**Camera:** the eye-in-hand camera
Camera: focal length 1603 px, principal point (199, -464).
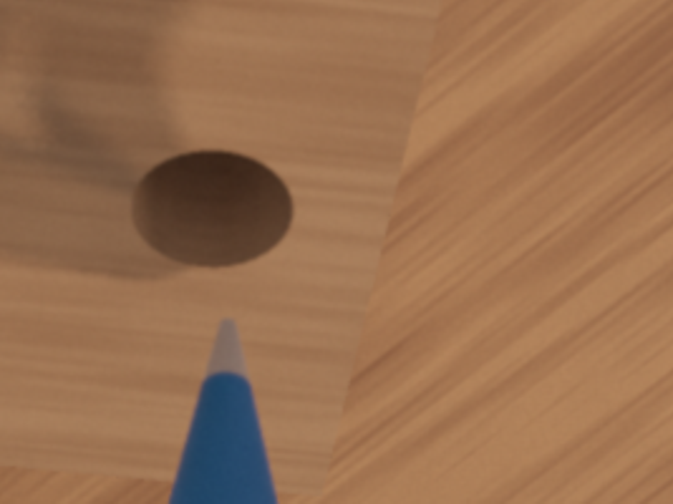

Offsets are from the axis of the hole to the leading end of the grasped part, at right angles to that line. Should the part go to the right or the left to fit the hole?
It should go to the left.
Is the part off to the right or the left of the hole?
It's off to the right.
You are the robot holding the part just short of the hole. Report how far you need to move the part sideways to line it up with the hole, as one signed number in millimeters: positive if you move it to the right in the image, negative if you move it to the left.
-1 mm
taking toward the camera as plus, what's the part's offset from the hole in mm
-4 mm
